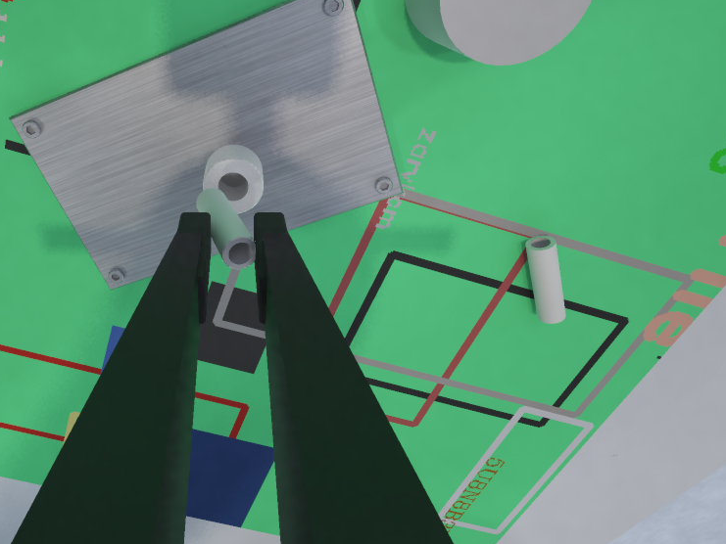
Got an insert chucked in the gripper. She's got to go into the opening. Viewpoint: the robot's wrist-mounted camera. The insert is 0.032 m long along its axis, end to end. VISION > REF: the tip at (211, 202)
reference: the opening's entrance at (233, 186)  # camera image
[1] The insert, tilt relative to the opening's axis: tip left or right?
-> left
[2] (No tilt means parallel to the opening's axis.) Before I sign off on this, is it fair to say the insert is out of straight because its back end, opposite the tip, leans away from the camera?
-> No
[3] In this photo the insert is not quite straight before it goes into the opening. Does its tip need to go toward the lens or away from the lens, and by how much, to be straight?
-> Toward the lens, 3°
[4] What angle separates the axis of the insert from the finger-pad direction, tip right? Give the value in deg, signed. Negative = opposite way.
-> -14
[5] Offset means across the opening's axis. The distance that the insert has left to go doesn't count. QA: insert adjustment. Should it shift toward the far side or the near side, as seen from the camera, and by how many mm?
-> Near side, 2.2 mm
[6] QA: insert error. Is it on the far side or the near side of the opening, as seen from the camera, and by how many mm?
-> Far side, 2.2 mm
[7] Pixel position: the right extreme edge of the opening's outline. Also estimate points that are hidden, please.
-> (248, 188)
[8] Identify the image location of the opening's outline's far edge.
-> (231, 200)
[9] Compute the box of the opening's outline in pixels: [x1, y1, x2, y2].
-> [217, 172, 248, 201]
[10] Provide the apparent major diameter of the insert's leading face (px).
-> 31 px
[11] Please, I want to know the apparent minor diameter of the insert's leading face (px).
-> 28 px
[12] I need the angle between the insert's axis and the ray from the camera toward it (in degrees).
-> 26 degrees
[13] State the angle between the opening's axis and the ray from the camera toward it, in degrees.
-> 22 degrees
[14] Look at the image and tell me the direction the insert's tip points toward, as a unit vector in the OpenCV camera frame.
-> [-0.25, -0.44, 0.86]
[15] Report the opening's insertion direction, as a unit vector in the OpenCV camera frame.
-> [0.02, -0.47, 0.88]
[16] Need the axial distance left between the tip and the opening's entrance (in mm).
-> 7.9 mm
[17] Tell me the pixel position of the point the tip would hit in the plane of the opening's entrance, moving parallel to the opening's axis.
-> (212, 191)
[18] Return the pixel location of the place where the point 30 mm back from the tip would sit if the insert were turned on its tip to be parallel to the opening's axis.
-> (204, 253)
